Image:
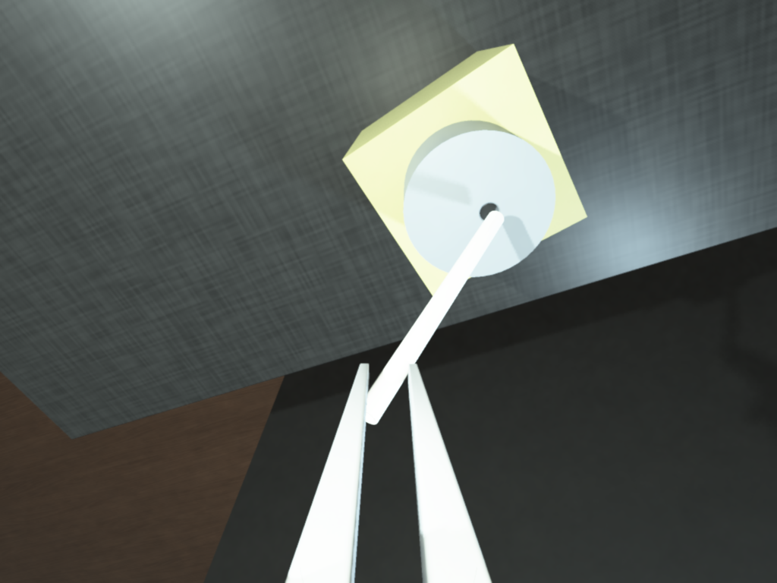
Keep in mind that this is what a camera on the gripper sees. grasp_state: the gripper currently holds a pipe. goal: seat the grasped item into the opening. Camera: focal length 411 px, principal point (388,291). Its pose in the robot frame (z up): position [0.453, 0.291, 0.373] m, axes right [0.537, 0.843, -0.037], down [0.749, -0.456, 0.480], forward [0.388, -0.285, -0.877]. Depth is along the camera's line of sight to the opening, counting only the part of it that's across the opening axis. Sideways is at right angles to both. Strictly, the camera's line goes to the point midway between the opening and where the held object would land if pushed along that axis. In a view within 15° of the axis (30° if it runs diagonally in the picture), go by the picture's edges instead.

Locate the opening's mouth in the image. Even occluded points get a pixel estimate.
(489,212)

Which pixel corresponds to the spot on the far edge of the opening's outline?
(494,220)

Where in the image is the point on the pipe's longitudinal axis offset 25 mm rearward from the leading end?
(476,247)

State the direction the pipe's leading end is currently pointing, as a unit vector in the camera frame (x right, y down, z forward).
[0.50, -0.64, 0.58]

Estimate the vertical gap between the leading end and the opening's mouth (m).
0.0097

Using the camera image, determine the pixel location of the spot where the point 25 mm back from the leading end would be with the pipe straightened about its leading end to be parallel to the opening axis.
(506,236)

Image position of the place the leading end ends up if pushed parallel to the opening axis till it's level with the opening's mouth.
(492,211)

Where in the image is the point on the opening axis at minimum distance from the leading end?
(493,218)

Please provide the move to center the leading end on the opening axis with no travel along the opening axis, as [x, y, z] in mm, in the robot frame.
[-0.4, -1.4, 0.0]

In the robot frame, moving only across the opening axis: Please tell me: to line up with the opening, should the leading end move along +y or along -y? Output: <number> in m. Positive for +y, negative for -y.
-0.0014

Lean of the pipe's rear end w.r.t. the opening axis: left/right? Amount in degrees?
33 degrees left

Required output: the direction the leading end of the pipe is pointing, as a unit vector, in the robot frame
[0.02, 0.55, -0.84]

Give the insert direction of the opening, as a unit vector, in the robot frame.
[0.00, 0.00, -1.00]
